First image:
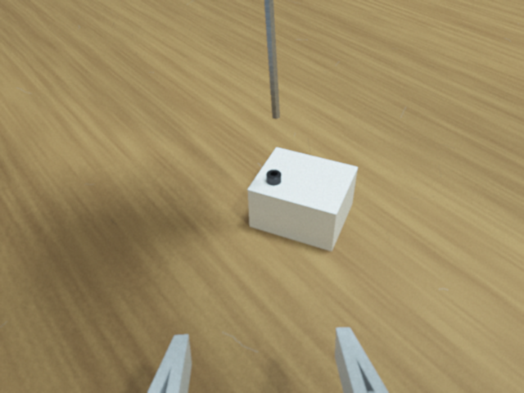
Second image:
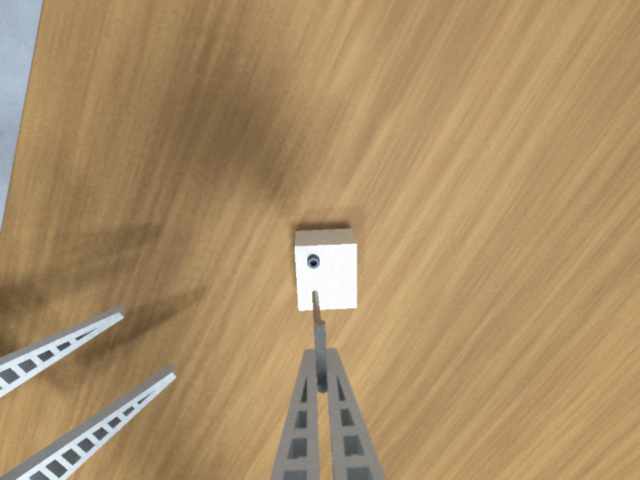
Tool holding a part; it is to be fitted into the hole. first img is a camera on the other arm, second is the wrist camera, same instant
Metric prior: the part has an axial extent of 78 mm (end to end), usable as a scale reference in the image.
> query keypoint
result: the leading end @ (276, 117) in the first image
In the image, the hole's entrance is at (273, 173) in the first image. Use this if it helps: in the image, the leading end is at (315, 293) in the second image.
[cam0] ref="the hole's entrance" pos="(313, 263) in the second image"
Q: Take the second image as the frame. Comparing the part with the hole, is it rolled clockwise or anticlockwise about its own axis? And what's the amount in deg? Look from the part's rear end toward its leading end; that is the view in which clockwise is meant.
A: Hard to tell from this view: probably between 24° clockwise and 11° anticlockwise. A closer look or another angle would help.

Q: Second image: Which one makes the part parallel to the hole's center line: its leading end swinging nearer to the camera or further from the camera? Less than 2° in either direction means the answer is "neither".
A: nearer

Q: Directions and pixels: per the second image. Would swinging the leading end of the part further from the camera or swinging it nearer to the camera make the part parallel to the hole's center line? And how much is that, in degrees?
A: 4° nearer

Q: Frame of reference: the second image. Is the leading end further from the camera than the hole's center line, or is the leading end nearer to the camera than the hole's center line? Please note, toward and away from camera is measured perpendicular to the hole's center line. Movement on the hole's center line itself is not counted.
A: further

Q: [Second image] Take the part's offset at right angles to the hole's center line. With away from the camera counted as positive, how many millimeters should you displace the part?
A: -1.1 mm
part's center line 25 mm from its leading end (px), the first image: (272, 68)
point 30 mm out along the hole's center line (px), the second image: (314, 286)
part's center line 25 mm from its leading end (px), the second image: (316, 315)
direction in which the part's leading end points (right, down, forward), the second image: [-0.05, -0.32, 0.95]
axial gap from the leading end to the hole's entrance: 3.51 cm
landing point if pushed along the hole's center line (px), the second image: (313, 265)
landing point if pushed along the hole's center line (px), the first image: (275, 173)
